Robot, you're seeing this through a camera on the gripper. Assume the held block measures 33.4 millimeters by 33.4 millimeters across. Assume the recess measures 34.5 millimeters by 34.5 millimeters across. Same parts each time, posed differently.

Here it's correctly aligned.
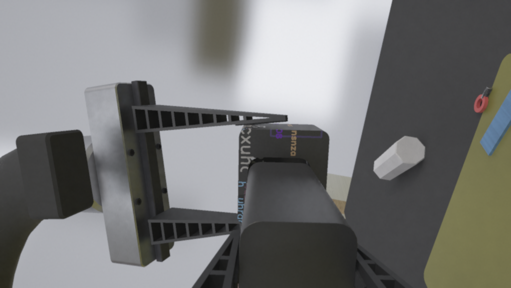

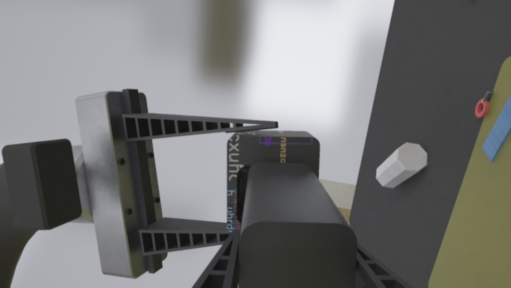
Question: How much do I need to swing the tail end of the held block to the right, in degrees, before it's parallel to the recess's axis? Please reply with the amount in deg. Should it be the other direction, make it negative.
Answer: -1

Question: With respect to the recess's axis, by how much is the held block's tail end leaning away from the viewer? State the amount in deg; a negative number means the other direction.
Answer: 2

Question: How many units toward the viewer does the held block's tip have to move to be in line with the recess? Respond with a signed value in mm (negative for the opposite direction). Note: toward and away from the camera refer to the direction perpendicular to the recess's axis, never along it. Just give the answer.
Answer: -2

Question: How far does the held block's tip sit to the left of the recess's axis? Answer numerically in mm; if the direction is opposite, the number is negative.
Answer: -6
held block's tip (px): [279, 193]
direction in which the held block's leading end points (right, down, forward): [0.01, -0.17, 0.99]
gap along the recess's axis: 4 mm

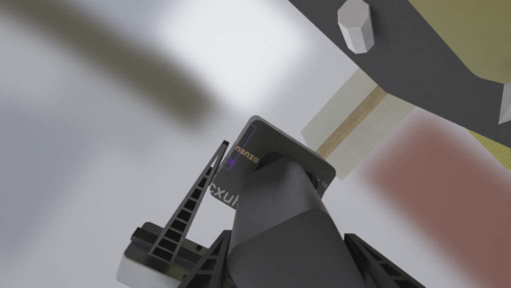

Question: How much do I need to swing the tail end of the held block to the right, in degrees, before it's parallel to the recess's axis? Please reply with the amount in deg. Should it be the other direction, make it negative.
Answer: 2

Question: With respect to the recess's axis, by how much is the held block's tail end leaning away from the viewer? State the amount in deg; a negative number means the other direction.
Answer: -1

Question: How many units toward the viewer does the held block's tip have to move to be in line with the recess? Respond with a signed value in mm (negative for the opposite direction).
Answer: 0

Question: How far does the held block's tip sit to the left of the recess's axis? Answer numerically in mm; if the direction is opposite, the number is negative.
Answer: 0
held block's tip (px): [279, 193]
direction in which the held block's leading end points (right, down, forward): [0.01, -0.17, 0.99]
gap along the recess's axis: 7 mm

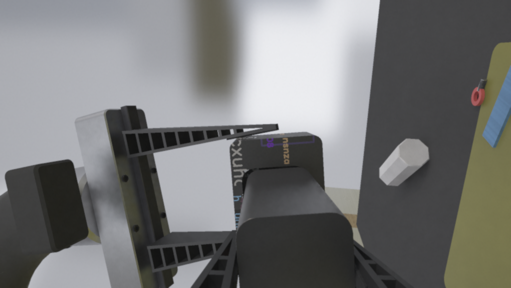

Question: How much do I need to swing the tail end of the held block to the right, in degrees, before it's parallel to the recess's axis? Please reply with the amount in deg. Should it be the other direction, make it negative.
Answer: 0

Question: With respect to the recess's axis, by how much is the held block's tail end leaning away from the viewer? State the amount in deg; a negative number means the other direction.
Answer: 0

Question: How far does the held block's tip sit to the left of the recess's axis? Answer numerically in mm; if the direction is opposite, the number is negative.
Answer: -2
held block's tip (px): [280, 200]
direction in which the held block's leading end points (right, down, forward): [0.02, -0.10, 0.99]
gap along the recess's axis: 3 mm

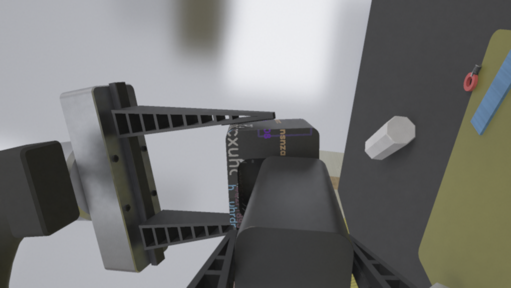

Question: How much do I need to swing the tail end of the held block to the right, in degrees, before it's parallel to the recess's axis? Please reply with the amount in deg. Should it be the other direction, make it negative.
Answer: 8

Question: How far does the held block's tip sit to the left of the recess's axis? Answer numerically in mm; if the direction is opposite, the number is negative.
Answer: -11
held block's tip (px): [292, 188]
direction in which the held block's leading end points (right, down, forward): [0.12, -0.23, 0.97]
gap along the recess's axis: 5 mm

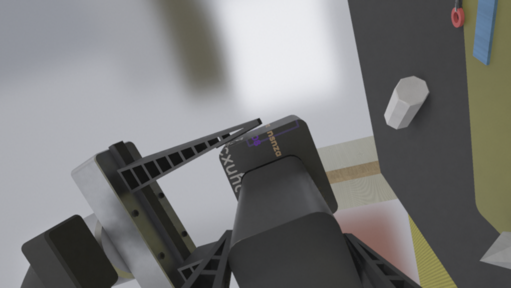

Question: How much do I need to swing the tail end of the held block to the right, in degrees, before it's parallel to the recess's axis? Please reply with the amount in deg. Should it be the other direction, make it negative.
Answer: 0

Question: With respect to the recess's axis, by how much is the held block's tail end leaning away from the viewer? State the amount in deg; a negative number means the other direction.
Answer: 0

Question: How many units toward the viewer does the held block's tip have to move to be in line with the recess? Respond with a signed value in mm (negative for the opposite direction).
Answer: 0

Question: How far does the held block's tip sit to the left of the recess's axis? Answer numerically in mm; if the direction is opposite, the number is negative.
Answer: 0
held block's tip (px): [279, 193]
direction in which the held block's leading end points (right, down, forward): [0.01, -0.17, 0.99]
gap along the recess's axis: 2 mm
